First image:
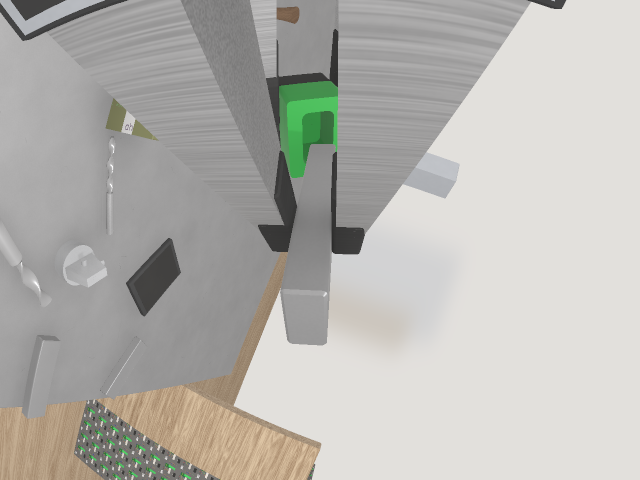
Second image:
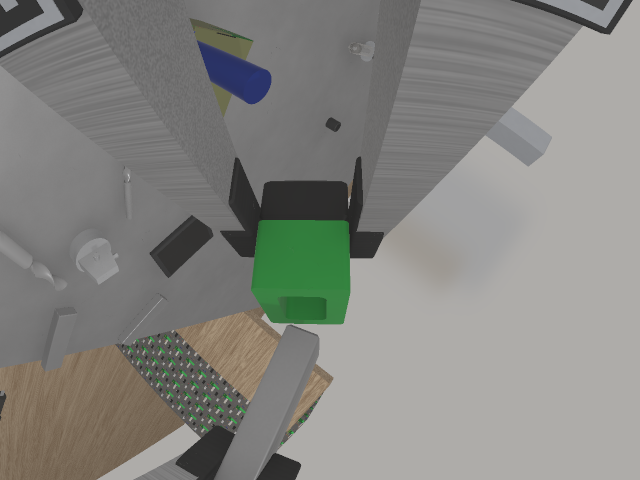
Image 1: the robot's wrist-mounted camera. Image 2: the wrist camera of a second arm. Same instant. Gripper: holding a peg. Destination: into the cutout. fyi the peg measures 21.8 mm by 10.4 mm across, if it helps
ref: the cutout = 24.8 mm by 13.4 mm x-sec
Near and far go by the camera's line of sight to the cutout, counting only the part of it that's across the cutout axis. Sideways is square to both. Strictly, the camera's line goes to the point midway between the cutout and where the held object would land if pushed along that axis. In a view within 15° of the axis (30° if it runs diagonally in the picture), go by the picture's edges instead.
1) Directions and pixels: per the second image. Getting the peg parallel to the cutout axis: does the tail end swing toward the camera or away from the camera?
Away
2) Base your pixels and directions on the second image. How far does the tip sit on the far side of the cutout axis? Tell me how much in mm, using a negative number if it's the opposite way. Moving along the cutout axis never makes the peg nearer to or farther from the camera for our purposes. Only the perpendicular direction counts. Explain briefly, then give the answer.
The second image: tip at [305, 339], cutout at [304, 309]
The first image: tip at [322, 166], cutout at [318, 138]
Let g be the gap along the axis, d the offset away from the second image's camera, and s the offset to the right in the second image
s ≈ 0.6 mm
In the second image it looks 9.6 mm out along the axis: 0.96 g + 0.28 d = 9.6
In the first image it looks 11.2 mm out along the axis: 0.54 g + 0.71 d + 0.44 s = 11.2
Solving: g = 7.1 mm, d = 10.0 mm
So: +10.0
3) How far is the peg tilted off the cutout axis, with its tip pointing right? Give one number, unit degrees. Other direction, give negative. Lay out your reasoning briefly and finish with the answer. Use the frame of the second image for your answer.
Tip at [305, 339]
30 mm back along its center line: [266, 425]
If it were straight, that would be at [302, 432]
The difference has a component of 35.6 px left
At about 3.34 px/mm, that's 35.6 / 3.34 = 10.7 mm
Its tail end leans asin(10.7 / 30) = 21° that way, so its tip points right
So: +21
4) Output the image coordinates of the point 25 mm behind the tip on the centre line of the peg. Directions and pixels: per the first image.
[319, 199]
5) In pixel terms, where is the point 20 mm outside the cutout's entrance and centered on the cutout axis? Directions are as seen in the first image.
[333, 163]
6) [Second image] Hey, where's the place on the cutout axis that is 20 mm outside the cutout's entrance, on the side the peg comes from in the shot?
[301, 376]
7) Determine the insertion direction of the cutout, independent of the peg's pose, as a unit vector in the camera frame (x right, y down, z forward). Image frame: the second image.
[0.02, -0.88, 0.47]
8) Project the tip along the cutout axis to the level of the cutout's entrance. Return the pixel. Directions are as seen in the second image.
[305, 317]
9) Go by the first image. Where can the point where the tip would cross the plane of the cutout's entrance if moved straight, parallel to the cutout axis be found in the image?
[318, 158]
